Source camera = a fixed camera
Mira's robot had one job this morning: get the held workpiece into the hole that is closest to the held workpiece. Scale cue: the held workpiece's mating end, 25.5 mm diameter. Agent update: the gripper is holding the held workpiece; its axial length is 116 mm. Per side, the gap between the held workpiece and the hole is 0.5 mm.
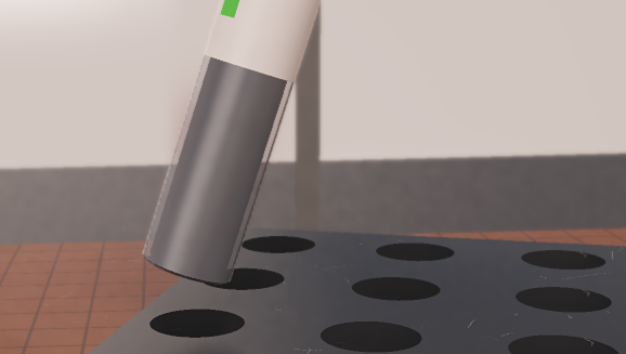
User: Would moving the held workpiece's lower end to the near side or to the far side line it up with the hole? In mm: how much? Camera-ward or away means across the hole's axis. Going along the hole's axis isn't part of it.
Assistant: 1.6 mm to the near side

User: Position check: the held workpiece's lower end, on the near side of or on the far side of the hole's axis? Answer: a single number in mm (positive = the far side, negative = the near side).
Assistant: 1.6

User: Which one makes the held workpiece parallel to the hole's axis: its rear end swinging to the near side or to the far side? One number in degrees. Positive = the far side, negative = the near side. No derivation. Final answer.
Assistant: -3

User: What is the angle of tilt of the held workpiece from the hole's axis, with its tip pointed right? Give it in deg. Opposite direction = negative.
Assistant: -18

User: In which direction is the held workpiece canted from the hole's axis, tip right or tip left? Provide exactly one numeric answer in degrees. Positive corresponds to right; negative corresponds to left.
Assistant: -18

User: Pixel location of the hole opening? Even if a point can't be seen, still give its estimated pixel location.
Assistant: (197, 322)

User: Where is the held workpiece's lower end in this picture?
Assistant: (185, 269)

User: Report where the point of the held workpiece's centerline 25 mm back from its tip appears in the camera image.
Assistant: (212, 184)

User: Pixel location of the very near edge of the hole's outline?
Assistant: (197, 337)

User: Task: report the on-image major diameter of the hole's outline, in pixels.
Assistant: 95

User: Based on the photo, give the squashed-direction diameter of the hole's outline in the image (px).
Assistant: 28

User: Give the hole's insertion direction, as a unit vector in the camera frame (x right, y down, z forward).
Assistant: [0.02, 0.98, 0.21]

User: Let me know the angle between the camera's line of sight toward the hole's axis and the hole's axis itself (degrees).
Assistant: 73

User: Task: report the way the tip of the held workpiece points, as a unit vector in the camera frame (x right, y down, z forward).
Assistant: [-0.29, 0.94, 0.16]

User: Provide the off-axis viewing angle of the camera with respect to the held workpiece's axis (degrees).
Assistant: 79

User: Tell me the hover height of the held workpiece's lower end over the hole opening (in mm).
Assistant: 14.8

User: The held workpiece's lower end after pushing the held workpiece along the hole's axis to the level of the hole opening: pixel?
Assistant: (186, 321)
